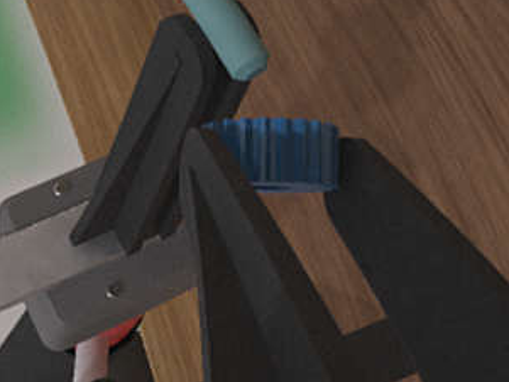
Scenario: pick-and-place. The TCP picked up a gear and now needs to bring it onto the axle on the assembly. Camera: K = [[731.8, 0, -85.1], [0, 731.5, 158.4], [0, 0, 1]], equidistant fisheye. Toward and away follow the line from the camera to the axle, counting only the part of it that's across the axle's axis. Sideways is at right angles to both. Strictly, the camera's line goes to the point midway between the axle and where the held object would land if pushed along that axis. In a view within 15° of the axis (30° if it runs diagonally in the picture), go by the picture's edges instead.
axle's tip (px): x=256, y=73
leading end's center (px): x=268, y=129
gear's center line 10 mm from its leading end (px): x=268, y=180
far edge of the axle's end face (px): x=257, y=76
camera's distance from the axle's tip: 15.1 cm
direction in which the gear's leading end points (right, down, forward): [0.06, -0.99, 0.10]
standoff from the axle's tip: 11 mm
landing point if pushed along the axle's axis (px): x=241, y=83
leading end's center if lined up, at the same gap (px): x=284, y=119
